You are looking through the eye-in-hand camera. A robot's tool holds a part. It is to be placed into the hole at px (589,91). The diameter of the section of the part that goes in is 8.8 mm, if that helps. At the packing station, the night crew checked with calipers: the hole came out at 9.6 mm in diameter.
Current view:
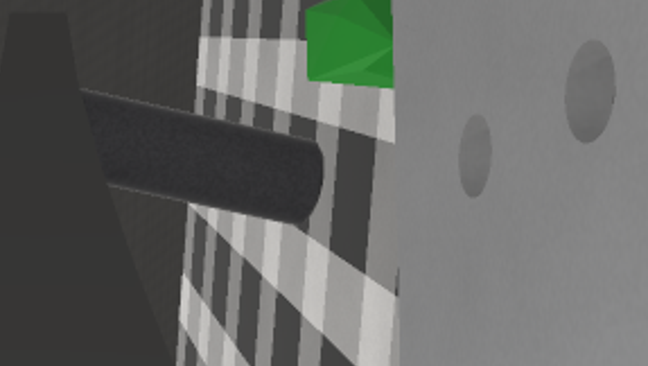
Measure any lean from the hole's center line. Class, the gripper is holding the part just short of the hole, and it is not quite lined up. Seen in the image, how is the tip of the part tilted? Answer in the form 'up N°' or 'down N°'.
down 9°
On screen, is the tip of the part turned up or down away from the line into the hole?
down
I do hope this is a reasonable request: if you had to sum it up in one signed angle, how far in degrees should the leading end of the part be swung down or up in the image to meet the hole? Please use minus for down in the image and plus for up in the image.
+9°
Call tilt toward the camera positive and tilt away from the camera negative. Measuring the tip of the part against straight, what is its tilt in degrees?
-5°
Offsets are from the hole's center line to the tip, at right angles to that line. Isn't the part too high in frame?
No
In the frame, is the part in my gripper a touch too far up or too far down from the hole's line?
down
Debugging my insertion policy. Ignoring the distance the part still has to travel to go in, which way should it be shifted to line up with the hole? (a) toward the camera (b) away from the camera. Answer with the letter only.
a
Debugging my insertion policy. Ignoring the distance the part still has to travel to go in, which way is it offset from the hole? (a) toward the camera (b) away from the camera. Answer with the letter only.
b
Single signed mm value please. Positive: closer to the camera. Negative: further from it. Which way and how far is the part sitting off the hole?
-10.9
